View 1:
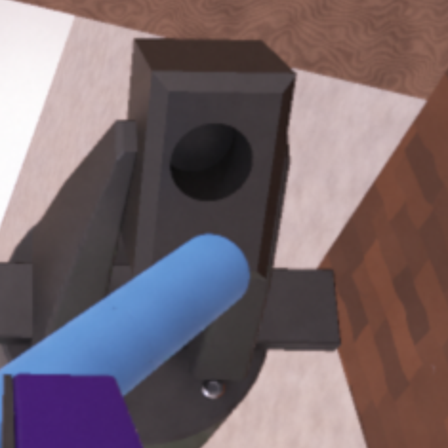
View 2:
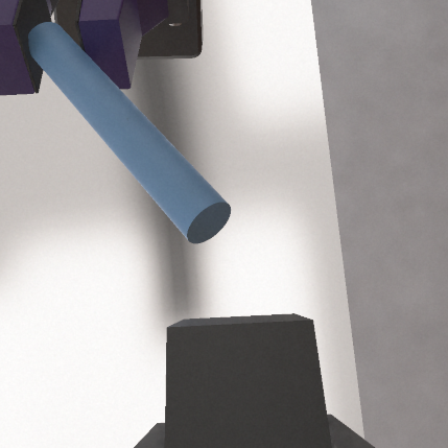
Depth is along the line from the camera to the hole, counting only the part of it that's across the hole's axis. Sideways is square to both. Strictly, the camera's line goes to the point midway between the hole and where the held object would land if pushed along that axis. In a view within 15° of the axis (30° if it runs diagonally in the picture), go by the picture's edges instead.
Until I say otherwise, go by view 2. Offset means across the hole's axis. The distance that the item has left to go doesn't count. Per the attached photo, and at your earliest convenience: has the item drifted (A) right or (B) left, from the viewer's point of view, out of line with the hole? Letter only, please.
B
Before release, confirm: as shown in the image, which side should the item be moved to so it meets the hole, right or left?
Right
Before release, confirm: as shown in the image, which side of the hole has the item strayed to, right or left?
Left
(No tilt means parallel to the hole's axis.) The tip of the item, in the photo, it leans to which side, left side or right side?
right
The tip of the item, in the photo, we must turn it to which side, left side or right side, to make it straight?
left
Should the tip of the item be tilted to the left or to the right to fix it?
The tip should be tilted to the left.
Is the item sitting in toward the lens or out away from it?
in
